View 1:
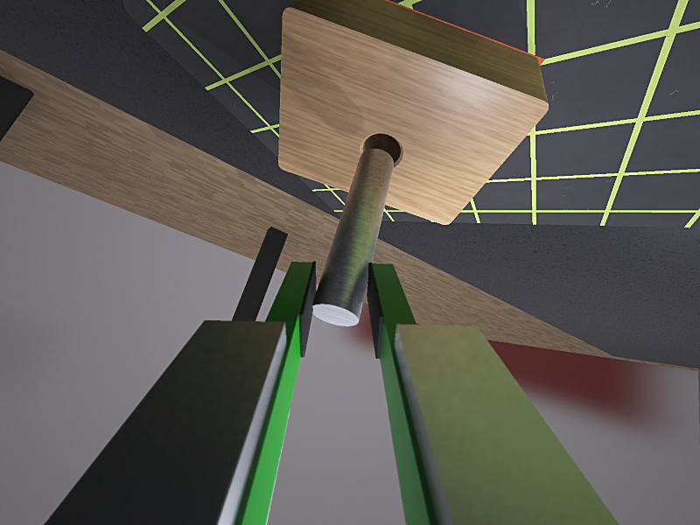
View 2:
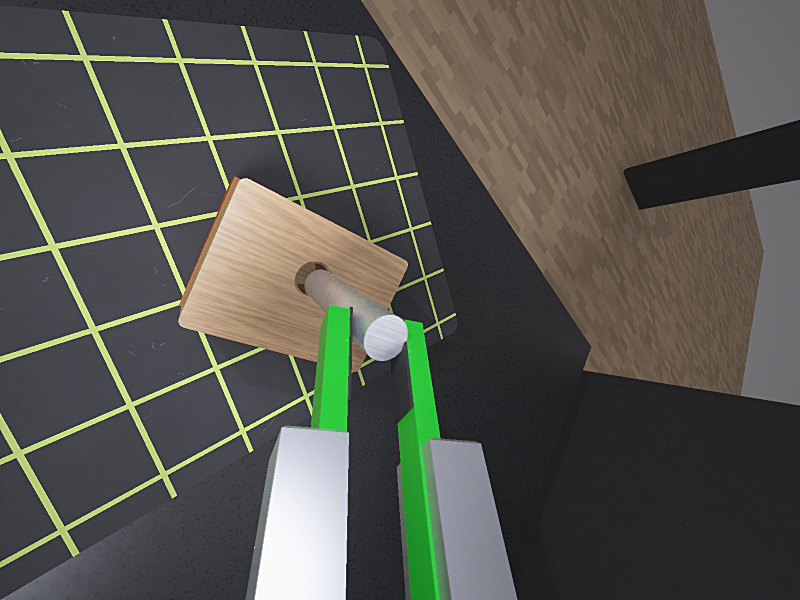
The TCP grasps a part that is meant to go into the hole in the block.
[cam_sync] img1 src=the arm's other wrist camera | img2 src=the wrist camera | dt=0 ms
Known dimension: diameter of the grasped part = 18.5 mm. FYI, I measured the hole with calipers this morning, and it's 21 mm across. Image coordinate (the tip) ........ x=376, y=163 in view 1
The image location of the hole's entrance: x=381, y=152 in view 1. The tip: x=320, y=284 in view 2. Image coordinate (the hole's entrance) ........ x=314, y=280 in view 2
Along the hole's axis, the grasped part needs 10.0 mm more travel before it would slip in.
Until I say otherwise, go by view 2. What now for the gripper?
It's lined up and straight, so guide it straight in.
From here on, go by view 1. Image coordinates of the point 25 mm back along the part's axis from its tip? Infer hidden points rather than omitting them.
x=367, y=197
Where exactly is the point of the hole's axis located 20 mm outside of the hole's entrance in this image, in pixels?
x=374, y=177
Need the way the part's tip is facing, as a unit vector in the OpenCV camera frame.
[0.24, -0.82, 0.53]
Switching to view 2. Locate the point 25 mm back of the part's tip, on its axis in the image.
x=333, y=295
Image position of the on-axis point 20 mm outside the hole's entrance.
x=324, y=288
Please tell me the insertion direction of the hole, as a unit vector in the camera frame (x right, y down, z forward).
[-0.47, -0.26, 0.85]
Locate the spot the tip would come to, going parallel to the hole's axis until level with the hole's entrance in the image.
x=315, y=281
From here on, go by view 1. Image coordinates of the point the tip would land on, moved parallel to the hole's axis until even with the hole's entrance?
x=379, y=151
